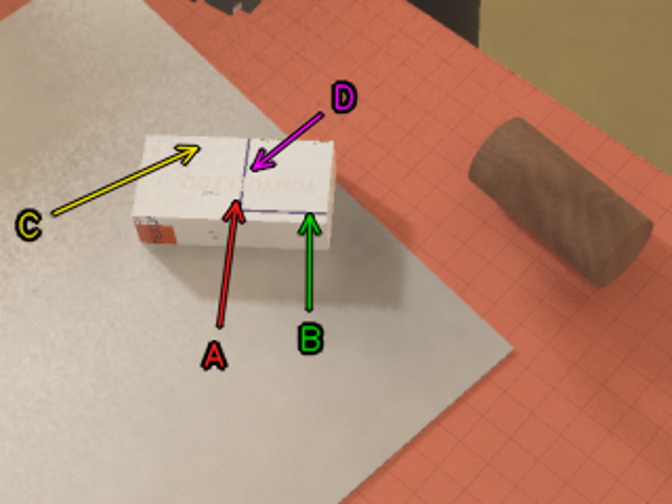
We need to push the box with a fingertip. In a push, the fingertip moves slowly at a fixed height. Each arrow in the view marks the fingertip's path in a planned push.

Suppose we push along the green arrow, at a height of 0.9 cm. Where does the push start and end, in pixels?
From (309, 309) to (309, 215)

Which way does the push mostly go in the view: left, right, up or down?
up

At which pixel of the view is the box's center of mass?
(237, 192)

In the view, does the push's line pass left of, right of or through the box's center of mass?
Right of it

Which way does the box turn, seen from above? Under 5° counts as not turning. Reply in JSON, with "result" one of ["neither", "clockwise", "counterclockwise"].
{"result": "counterclockwise"}
